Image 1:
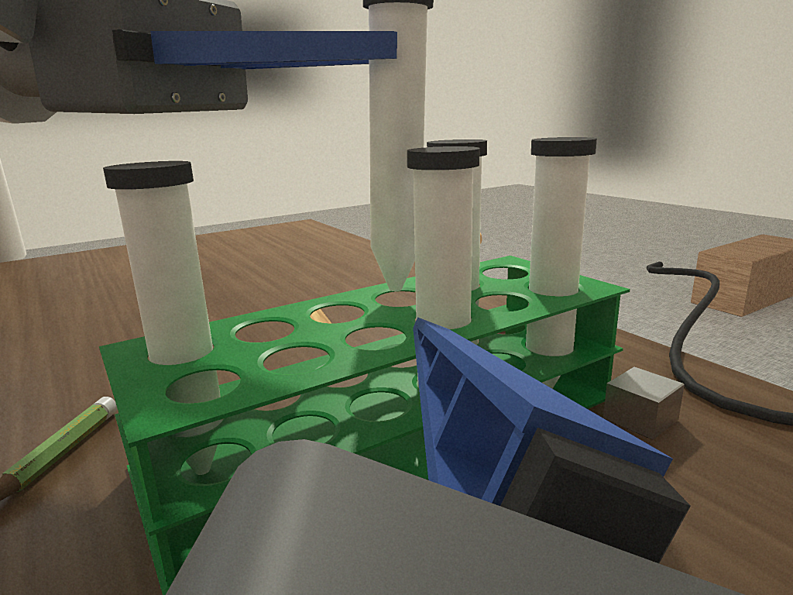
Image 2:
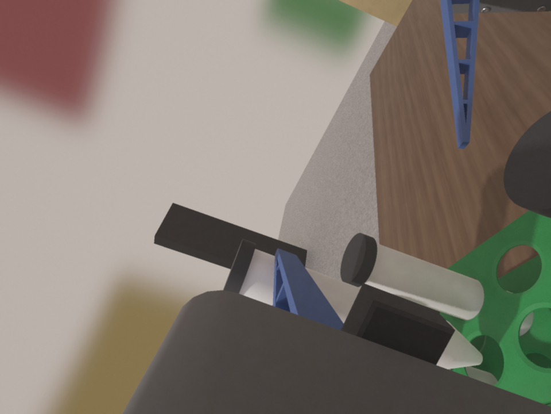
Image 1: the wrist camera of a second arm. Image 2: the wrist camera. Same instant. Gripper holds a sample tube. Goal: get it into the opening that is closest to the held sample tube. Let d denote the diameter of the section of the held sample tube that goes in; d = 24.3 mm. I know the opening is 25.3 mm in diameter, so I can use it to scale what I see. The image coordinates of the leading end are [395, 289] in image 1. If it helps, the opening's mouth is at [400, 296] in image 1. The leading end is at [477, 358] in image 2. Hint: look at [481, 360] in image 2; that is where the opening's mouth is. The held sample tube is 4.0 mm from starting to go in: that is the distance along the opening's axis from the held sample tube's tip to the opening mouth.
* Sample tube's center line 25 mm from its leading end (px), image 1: [395, 240]
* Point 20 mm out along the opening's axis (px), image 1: [399, 257]
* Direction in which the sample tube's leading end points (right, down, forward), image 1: [-0.01, 0.93, 0.36]
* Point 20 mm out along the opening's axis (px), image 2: [446, 348]
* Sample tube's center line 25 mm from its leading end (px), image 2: [433, 341]
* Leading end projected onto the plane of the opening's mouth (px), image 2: [484, 360]
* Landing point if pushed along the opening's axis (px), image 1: [395, 297]
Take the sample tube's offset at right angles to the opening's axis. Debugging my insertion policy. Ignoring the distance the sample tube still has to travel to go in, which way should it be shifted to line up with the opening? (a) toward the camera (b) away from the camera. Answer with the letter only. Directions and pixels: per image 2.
b
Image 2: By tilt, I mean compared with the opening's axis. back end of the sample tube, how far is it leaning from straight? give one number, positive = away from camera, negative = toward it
+2°
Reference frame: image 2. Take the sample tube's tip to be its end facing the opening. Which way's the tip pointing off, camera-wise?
Toward the camera.
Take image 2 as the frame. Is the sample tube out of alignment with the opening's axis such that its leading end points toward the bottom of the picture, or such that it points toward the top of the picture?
Down
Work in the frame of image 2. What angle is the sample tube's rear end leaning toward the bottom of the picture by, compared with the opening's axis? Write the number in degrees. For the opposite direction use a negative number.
-2
